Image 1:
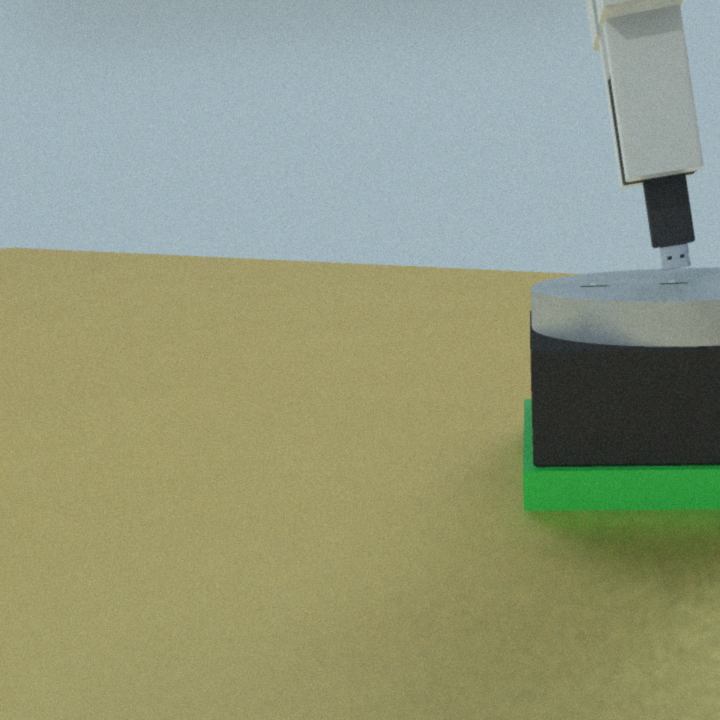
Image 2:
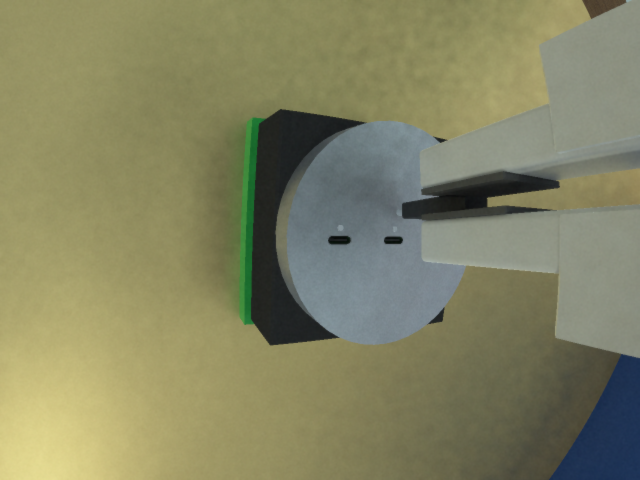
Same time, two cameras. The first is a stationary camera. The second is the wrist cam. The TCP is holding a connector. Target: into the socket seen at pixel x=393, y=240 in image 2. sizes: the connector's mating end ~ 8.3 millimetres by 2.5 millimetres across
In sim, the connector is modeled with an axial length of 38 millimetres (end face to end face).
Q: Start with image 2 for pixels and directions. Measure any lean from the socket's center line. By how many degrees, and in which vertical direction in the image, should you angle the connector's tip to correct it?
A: 6° up
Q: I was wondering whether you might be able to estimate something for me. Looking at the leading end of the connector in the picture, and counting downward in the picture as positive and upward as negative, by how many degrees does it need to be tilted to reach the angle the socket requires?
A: -6°
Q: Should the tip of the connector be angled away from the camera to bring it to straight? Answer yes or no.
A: no
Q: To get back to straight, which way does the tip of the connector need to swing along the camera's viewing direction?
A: Toward the camera
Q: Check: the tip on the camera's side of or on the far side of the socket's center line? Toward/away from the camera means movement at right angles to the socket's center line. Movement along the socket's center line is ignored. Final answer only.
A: far side
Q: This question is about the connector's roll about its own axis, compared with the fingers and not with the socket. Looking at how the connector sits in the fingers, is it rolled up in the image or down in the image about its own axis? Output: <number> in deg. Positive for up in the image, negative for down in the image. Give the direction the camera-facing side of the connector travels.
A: 0
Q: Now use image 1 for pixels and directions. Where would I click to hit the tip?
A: (677, 268)
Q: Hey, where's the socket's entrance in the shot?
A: (673, 283)
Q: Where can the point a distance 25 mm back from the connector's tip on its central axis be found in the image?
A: (664, 185)
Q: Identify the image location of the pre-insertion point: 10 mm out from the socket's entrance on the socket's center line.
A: (673, 248)
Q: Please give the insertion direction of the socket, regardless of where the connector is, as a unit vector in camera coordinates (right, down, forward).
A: [0.05, 0.98, 0.17]
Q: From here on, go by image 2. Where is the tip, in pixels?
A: (405, 212)
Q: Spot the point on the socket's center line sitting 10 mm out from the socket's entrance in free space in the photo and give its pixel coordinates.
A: (410, 244)
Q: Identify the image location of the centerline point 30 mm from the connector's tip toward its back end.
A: (459, 205)
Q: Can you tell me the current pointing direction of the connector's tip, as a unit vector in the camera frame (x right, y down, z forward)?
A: [-0.30, 0.00, 0.95]
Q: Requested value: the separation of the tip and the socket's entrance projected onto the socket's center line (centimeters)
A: 0.3 cm
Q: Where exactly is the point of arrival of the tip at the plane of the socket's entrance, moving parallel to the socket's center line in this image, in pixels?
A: (400, 212)
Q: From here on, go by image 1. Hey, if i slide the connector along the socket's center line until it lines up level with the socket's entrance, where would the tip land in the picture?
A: (677, 279)
